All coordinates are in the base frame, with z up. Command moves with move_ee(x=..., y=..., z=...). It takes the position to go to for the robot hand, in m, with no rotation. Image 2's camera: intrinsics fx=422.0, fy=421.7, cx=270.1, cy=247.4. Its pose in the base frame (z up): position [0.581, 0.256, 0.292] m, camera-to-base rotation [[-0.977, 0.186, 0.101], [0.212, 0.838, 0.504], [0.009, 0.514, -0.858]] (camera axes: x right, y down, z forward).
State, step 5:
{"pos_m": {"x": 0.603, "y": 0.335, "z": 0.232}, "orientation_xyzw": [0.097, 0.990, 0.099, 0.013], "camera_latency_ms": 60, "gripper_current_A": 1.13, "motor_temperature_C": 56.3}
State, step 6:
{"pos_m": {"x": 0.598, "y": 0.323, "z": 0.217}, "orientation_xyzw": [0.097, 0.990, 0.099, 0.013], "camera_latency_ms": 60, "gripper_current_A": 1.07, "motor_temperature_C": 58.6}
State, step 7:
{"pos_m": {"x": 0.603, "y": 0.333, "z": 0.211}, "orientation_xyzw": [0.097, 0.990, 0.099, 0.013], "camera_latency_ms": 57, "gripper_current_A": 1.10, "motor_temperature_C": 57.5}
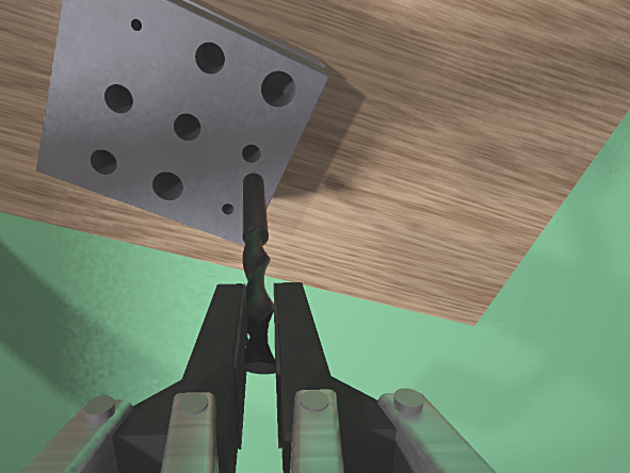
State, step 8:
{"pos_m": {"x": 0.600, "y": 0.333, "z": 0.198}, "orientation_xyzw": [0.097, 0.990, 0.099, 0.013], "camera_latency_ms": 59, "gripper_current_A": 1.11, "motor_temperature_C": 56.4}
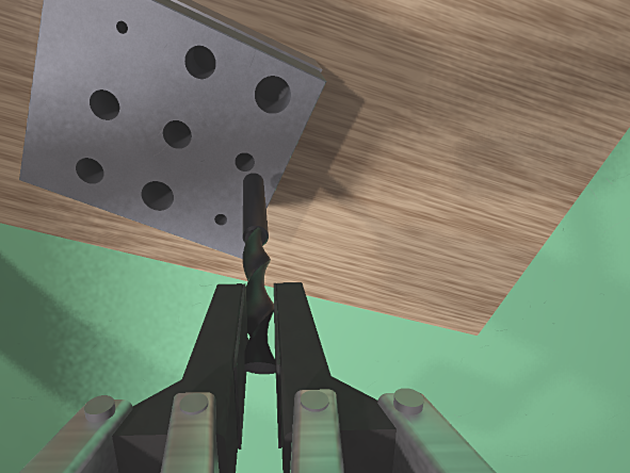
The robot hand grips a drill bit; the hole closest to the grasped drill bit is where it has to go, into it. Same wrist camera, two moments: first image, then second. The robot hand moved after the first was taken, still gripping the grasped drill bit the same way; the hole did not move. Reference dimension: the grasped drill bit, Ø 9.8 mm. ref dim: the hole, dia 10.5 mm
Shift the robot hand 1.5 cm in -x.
move_ee(x=0.585, y=0.333, z=0.198)
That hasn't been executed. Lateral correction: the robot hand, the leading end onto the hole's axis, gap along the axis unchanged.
move_ee(x=0.605, y=0.332, z=0.198)
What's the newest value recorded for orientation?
[0.097, 0.990, 0.099, 0.013]
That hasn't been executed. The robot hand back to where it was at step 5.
move_ee(x=0.603, y=0.335, z=0.232)
